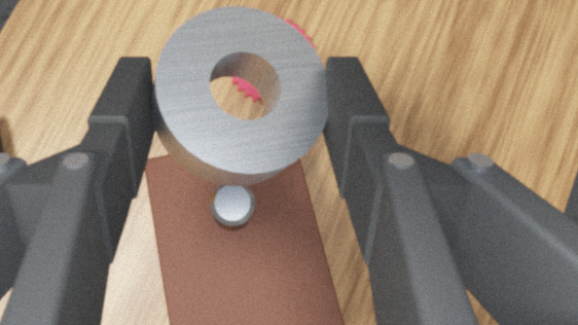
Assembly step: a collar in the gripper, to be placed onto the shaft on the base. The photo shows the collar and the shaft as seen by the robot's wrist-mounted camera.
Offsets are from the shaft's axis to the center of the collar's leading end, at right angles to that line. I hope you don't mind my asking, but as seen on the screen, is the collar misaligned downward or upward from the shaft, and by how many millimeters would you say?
Upward, 19.9 mm

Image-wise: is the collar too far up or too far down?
Too far up

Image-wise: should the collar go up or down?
Down

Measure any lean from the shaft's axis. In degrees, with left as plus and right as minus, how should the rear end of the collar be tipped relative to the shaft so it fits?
+13°
